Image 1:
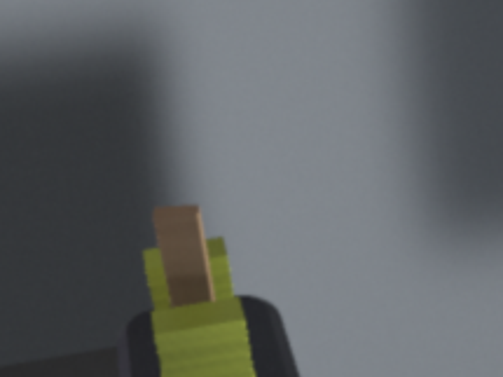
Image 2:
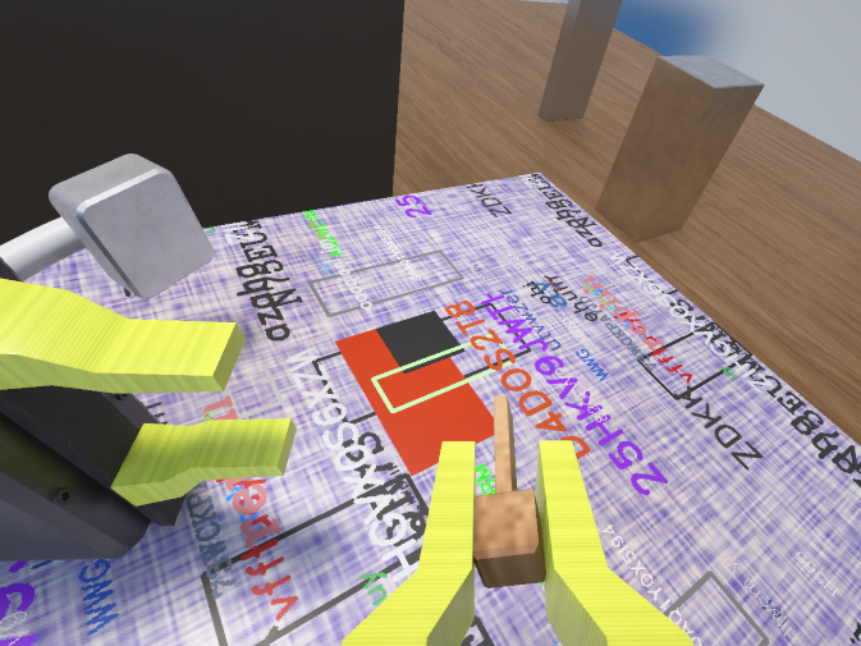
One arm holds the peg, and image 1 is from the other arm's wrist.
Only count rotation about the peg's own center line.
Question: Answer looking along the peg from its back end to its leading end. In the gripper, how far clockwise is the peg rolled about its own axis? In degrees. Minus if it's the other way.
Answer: -11

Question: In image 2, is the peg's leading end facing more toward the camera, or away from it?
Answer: away

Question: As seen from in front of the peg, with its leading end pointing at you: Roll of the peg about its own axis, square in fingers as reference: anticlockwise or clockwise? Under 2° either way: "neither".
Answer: clockwise

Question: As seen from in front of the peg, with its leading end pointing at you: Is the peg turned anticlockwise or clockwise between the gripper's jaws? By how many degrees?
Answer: 11° clockwise

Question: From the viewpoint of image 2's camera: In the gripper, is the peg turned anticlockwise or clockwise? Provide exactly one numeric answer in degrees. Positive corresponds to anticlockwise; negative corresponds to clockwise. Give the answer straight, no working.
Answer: +11
